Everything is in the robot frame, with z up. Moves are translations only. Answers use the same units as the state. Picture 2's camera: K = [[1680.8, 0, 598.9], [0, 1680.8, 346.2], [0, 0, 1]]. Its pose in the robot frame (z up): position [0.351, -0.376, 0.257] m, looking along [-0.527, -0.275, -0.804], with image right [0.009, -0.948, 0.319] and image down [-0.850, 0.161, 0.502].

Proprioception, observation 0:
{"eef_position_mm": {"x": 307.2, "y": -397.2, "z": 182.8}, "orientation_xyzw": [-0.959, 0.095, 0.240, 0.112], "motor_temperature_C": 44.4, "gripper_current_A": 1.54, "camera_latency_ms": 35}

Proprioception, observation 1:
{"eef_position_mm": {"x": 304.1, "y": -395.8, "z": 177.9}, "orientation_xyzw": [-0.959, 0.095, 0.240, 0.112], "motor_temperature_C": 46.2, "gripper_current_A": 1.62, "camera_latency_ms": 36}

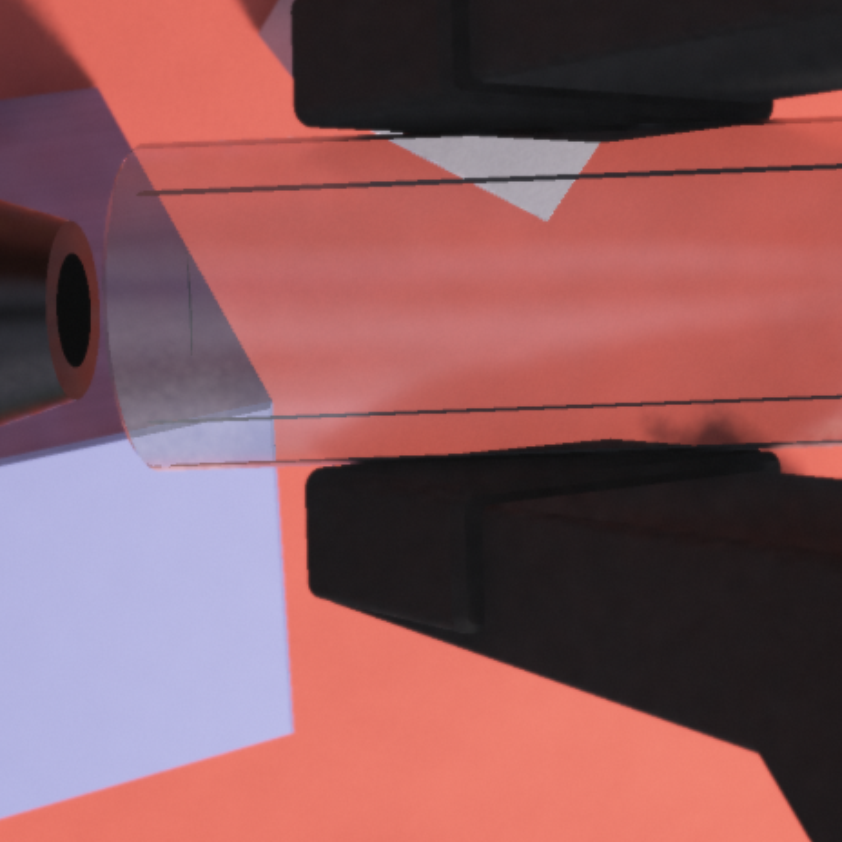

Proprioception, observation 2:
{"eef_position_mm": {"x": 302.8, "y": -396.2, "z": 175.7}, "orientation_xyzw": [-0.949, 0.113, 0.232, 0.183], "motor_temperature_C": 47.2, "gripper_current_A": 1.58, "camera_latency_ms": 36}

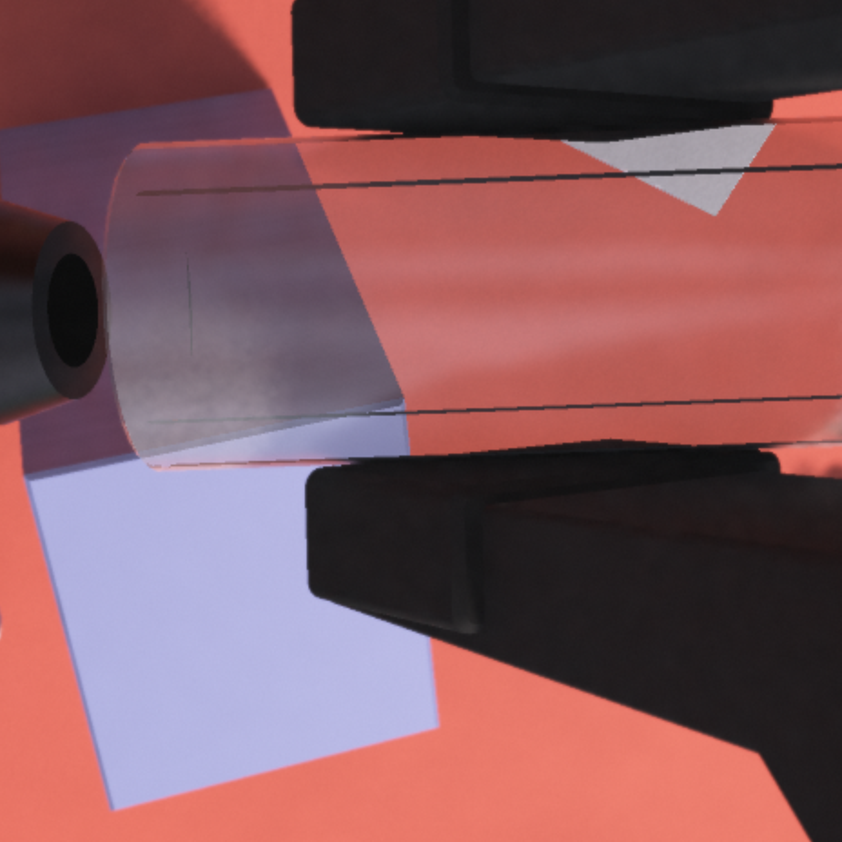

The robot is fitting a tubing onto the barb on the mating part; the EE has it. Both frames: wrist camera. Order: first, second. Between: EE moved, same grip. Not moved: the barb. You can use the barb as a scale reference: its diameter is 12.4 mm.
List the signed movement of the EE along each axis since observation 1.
{"x": -1.3, "y": -0.4, "z": -2.2}
